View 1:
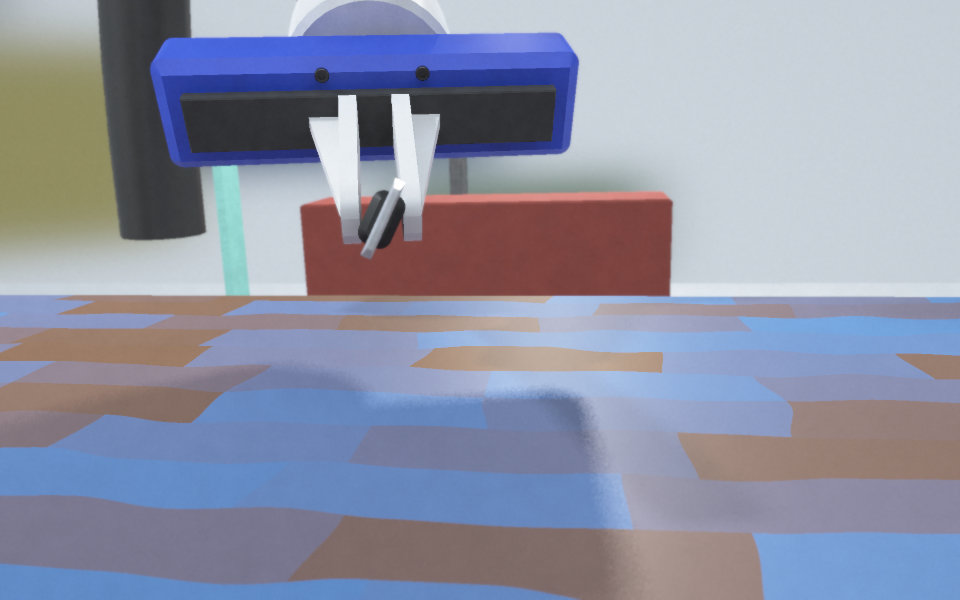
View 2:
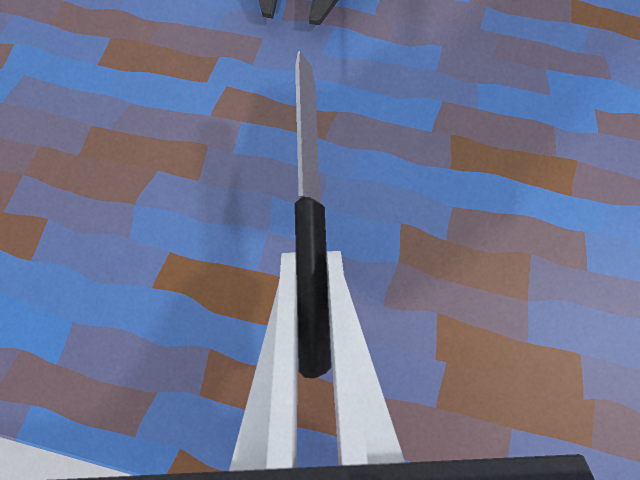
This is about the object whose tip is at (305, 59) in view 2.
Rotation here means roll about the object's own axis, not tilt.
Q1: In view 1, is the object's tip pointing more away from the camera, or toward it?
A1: toward

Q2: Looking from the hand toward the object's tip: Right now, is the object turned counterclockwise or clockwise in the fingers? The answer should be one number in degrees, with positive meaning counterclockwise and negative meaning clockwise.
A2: 28
